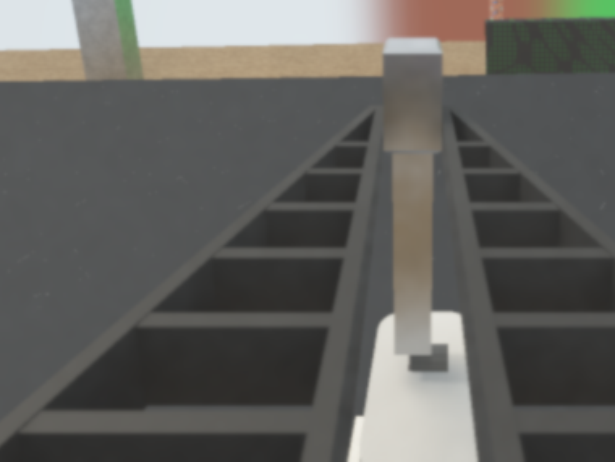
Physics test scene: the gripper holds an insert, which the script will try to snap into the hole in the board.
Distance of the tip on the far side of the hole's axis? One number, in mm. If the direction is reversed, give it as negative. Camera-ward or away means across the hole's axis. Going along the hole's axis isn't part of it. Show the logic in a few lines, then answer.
Tip at (412, 342), hole at (428, 357)
Gap along the axis ≈ 6.9 mm
Pushed straight in, it lands at (413, 365)
Its miss has a component of 7.9 px to the near side
Scale that way ≈ 2.84 px/mm
Offset = 7.9 / 2.84 = 2.8 mm
So: -2.8
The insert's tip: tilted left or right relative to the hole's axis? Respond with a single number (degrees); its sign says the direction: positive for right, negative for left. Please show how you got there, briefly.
Tip at (412, 342)
50 mm back along its center line: (412, 155)
If it were straight, that would be at (405, 155)
The difference has a component of 7.6 px right
At about 4.37 px/mm, that's 7.6 / 4.37 = 1.7 mm
Its rear end leans asin(1.7 / 50) = 2° that way, so its tip points left
So: -2
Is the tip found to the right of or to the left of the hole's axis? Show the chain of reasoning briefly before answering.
Tip at (412, 342), hole at (428, 357)
Gap along the axis ≈ 6.9 mm
Pushed straight in, it lands at (413, 365)
Its miss has a component of 15.2 px left
Scale that way ≈ 3.92 px/mm
Offset = 15.2 / 3.92 = 3.9 mm
So: Left
